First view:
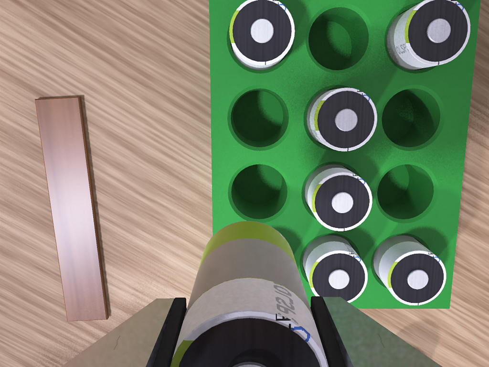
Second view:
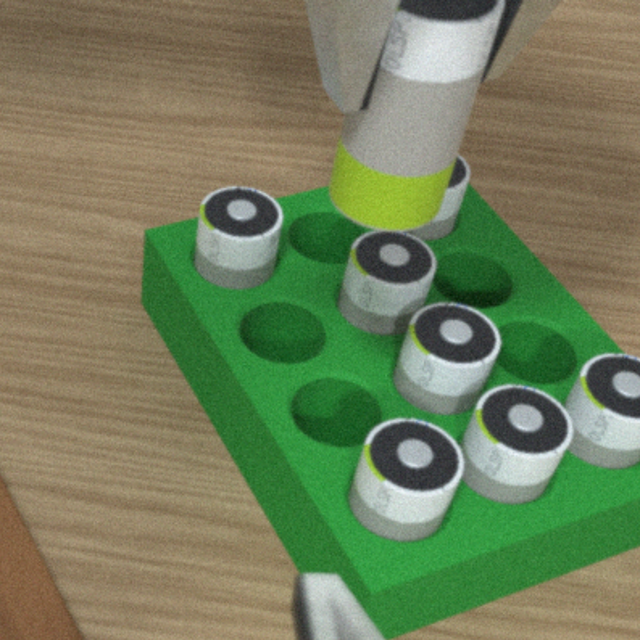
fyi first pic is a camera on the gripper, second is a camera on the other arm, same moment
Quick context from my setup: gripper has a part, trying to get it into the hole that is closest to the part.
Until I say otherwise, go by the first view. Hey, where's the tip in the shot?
(247, 265)
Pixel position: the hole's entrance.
(259, 192)
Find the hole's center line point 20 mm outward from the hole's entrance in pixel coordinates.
(260, 202)
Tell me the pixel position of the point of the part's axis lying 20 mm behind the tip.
(248, 298)
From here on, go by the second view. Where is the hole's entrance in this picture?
(337, 408)
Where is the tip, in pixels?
(384, 196)
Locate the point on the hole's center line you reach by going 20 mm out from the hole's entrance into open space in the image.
(350, 360)
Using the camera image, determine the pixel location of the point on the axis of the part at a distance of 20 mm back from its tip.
(404, 121)
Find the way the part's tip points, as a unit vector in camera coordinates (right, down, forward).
[-0.05, 0.61, 0.79]
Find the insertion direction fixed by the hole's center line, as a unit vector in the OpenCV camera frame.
[-0.05, 0.61, 0.79]
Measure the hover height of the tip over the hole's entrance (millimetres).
80.3
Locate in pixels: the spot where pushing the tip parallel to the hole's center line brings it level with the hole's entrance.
(325, 421)
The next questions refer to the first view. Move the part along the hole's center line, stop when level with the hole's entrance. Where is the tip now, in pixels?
(247, 199)
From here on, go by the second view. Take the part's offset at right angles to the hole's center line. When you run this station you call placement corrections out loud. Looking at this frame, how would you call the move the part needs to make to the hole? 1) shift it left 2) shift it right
2
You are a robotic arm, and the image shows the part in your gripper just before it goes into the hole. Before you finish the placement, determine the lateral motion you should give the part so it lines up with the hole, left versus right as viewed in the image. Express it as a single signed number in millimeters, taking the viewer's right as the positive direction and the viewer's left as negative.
+2.4 mm
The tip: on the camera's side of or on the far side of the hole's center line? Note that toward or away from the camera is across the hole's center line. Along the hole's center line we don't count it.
Camera's side
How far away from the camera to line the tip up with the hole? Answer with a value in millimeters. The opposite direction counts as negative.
6.1
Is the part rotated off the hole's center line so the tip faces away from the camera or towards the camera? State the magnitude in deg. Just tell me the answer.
0°
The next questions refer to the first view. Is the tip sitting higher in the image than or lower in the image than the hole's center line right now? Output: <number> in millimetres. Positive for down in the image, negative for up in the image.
3.1
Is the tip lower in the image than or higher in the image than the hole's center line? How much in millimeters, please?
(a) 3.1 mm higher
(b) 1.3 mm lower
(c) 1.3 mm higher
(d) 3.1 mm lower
d
